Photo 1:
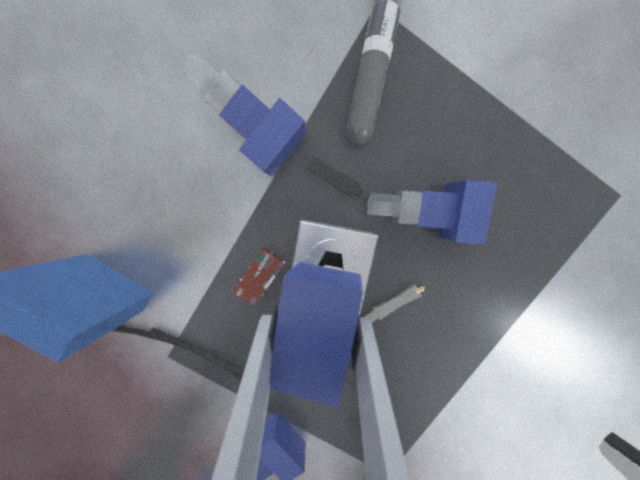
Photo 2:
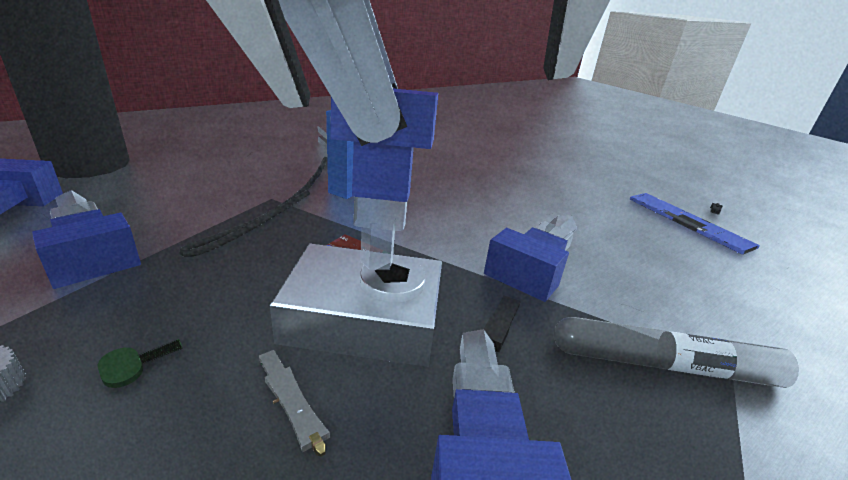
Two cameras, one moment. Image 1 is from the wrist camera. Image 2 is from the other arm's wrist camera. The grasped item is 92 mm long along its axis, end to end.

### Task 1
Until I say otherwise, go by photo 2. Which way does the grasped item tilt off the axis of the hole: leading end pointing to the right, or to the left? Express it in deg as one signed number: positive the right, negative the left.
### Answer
-1
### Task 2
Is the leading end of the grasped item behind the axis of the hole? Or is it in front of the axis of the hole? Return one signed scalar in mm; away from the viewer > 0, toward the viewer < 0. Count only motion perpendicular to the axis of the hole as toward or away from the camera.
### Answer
-0.9
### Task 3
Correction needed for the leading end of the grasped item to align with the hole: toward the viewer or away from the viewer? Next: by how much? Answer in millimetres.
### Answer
away, 0.9 mm
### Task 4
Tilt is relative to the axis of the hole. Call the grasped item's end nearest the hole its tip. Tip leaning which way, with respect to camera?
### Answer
Toward the camera.
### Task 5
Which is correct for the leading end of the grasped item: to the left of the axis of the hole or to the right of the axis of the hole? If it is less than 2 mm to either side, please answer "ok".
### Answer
left
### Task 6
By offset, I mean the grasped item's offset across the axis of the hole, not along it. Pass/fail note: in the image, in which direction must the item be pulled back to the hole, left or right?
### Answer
Right
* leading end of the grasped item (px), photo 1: (332, 276)
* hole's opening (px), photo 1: (331, 262)
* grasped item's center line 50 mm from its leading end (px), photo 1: (325, 301)
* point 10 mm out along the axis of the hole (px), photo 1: (332, 266)
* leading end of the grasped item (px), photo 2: (377, 263)
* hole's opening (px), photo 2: (393, 273)
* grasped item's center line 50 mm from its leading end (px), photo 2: (382, 175)
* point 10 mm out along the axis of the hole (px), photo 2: (394, 258)
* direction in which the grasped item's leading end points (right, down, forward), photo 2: [-0.08, 0.93, 0.37]
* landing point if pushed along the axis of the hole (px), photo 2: (377, 273)
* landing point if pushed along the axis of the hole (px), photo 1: (332, 274)
